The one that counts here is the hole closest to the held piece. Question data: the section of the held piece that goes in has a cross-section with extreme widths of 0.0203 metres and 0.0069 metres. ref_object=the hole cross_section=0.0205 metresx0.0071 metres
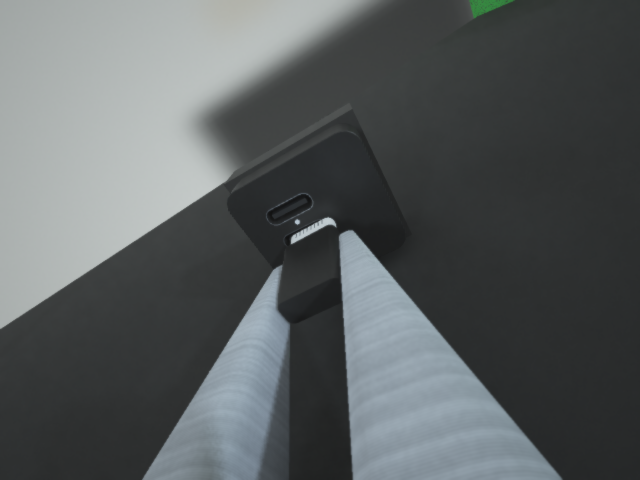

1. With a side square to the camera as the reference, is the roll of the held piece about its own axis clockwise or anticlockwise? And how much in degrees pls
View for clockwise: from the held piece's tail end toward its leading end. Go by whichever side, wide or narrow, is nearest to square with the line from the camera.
anticlockwise, 31°
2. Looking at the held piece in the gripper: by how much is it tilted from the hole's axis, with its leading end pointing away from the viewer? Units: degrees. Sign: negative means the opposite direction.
2
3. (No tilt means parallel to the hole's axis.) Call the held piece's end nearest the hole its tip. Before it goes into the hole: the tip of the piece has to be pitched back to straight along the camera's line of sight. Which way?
Toward the lens
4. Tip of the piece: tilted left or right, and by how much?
Left by 2°
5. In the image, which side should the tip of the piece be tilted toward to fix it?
Right
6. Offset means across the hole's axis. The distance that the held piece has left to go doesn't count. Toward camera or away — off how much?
2.6 mm toward the camera.
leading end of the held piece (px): (313, 232)
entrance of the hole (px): (305, 234)
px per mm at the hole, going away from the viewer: 2.0
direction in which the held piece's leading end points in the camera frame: [-0.02, -0.48, 0.88]
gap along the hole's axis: 2.6 mm
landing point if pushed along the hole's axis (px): (313, 229)
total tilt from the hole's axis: 3°
